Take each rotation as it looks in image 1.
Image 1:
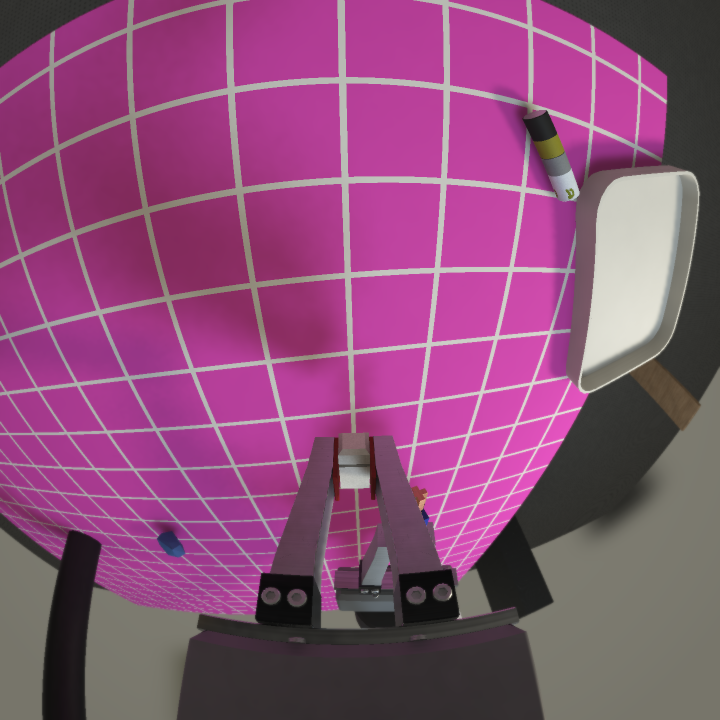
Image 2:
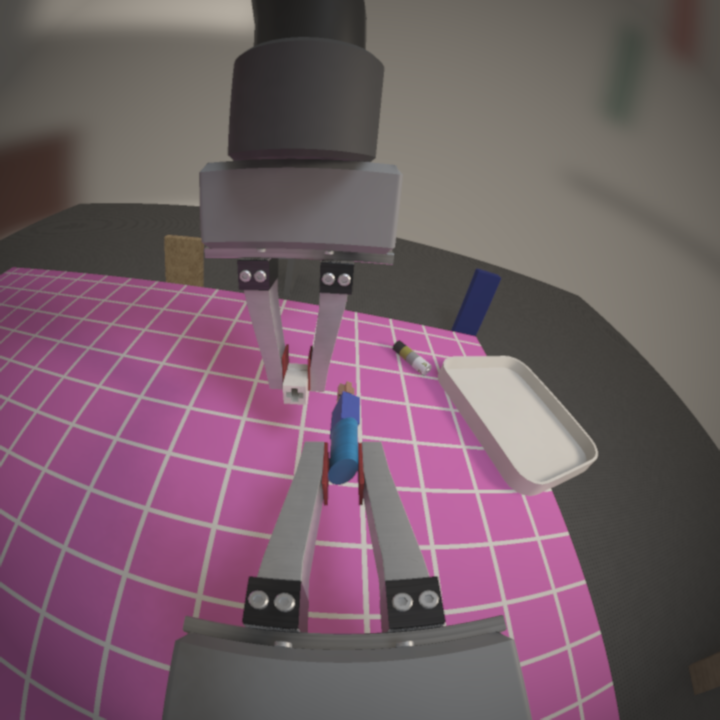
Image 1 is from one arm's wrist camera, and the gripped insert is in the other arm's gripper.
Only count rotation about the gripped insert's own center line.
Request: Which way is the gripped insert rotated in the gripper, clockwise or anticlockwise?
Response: anticlockwise

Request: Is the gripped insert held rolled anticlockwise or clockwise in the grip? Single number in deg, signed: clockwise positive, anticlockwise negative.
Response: -23
